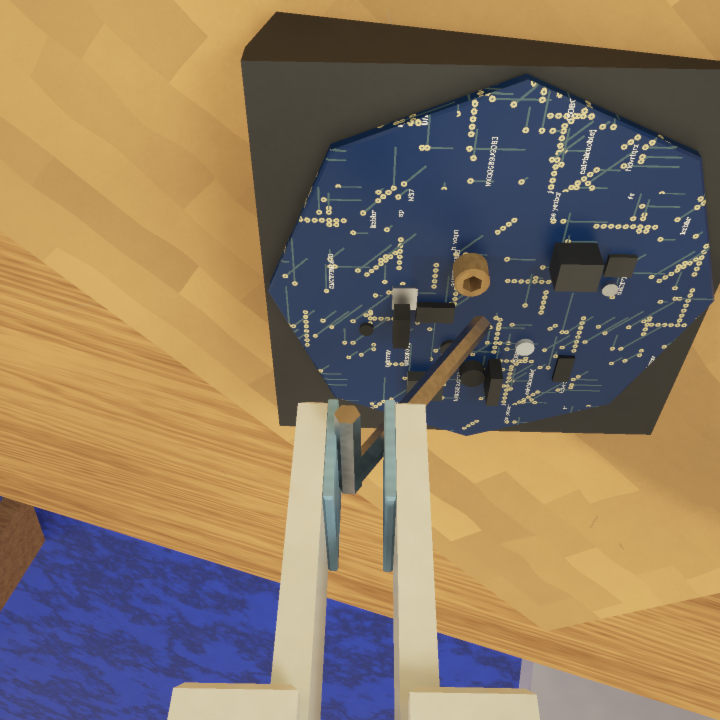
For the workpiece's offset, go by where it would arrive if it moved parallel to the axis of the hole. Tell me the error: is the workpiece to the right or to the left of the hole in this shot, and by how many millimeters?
To the right, 1 millimeter
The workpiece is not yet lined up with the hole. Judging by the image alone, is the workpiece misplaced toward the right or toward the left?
Toward the right
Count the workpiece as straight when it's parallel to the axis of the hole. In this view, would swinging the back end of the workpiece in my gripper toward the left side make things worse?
Yes
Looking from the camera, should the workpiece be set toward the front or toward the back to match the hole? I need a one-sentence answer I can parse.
It should be set toward the front.
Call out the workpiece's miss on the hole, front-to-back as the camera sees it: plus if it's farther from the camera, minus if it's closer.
+2 mm
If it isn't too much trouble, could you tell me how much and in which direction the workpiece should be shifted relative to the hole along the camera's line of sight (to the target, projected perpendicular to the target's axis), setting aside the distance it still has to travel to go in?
2 mm toward the camera
